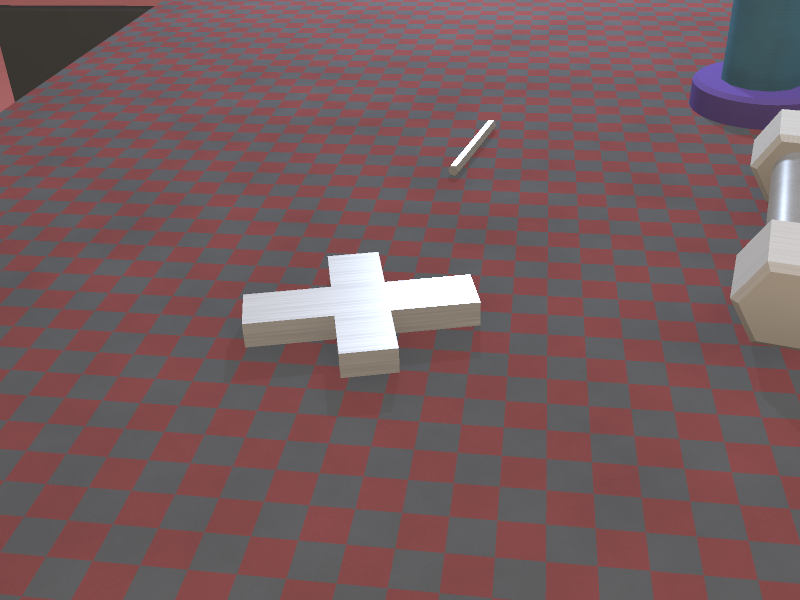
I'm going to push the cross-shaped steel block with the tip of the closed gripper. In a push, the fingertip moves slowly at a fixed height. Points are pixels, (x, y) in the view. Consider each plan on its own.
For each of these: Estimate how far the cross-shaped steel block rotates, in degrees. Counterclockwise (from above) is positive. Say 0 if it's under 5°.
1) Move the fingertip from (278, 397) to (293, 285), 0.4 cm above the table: -50
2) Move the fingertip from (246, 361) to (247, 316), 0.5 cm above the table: -24
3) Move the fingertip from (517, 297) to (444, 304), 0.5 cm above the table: 0
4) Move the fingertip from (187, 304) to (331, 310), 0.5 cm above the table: 0
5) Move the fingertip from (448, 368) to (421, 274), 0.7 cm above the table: 46
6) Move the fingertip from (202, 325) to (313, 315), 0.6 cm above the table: 0
